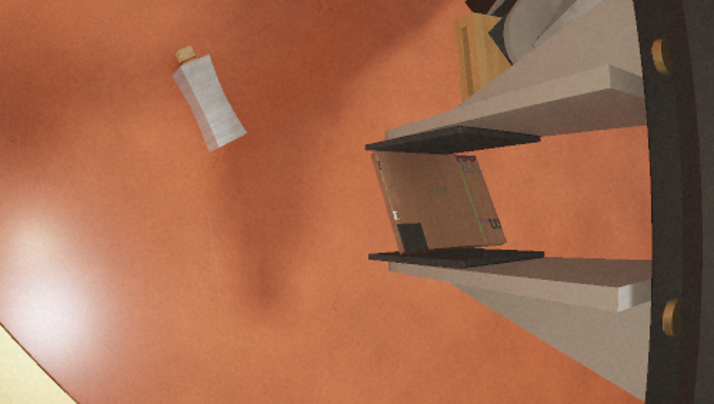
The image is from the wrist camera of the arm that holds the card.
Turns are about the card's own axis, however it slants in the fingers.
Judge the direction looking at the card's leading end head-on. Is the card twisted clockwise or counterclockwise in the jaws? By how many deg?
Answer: 24° clockwise
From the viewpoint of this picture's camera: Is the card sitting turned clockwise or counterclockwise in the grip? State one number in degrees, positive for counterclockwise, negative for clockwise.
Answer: 24
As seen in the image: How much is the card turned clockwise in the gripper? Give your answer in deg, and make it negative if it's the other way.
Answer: -24
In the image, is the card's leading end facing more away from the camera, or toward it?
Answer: Away
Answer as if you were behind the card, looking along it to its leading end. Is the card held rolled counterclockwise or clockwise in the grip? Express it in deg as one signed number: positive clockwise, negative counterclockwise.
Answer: -24
